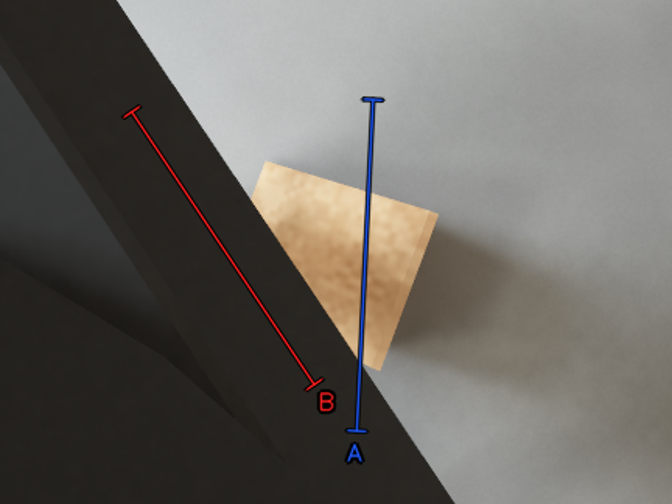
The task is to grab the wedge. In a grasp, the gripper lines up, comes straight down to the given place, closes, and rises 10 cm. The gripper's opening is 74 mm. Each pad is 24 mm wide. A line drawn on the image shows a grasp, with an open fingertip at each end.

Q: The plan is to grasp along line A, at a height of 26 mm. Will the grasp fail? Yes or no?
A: No
